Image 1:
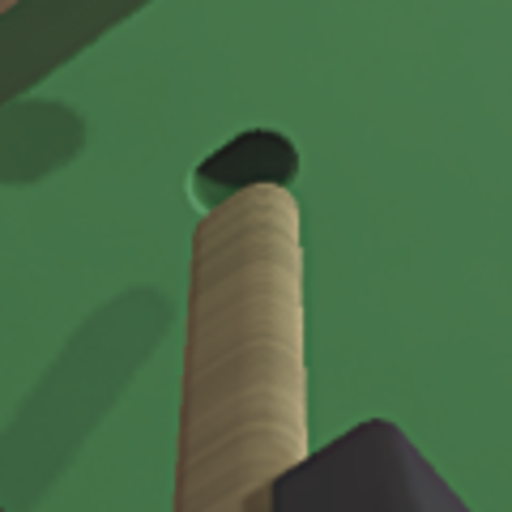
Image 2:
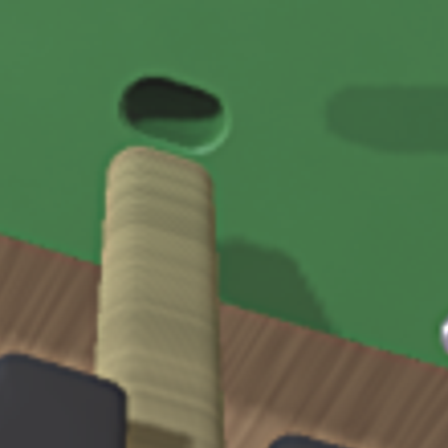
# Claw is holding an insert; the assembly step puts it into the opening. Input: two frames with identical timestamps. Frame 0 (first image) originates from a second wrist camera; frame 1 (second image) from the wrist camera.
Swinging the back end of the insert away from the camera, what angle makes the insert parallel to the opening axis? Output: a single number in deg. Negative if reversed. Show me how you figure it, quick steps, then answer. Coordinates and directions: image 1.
If it were straight, the insert would be seen about 26° from end-on
It's seen about 26° from end-on
Its back end leans 26 - 26 = 0°
So: 0

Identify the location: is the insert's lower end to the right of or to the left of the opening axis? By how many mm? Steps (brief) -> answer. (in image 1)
Leading end at (245, 227), opening at (242, 174)
Gap along the axis ≈ 14.5 mm
Pushed straight in, it lands at (246, 162)
Its miss has a component of 4.3 px to the right
Scale that way ≈ 10.4 px/mm
Offset = 4.3 / 10.4 = 0.4 mm
So: 0.4 mm right

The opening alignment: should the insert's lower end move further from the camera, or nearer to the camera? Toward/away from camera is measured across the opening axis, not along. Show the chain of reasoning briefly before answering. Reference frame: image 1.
Image 1: leading end at (245, 227), opening at (242, 174)
Image 2: leading end at (161, 182), opening at (174, 115)
Let g be the gap along the axis, d the offset away from image 1's camera, and s the offset to the right in image 1
s ≈ 0.4 mm
In image 1 it looks 4.8 mm out along the axis: 0.41 g + 0.91 d = 4.8
In image 2 it looks 6.4 mm out along the axis: 0.42 g - 0.48 d - 0.77 s = 6.4
Solving: g = 14.5 mm, d = -1.3 mm
So: further
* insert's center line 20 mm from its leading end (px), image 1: (243, 334)
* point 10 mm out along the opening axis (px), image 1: (240, 219)
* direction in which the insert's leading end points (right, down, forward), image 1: [0.00, -0.33, 0.95]
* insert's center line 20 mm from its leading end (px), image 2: (159, 288)
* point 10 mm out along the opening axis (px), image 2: (174, 158)
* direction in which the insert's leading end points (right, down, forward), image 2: [0.00, -0.33, 0.95]
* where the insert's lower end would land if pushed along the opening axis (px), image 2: (161, 118)
